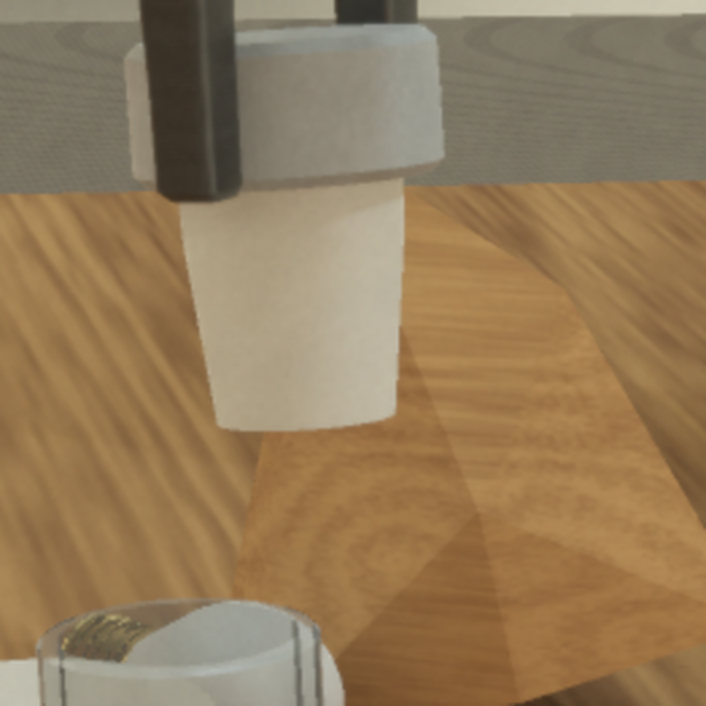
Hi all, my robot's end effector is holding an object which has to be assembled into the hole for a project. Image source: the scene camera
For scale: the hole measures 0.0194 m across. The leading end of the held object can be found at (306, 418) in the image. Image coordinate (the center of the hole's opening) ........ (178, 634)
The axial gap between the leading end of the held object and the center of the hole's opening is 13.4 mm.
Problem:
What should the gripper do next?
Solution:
Tilt the object's rear end 5° nearer to the camera, pivoting on its tip. Shift the object 11.3 mm to the left and 17.1 mm nearer to the camera. Then slide it straight in.
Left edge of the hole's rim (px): (57, 640)
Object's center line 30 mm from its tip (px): (281, 57)
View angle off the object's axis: 83°
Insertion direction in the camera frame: [0.04, 0.97, 0.25]
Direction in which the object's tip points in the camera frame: [0.06, 0.98, 0.17]
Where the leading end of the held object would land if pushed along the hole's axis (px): (313, 573)
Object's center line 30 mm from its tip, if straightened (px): (289, 59)
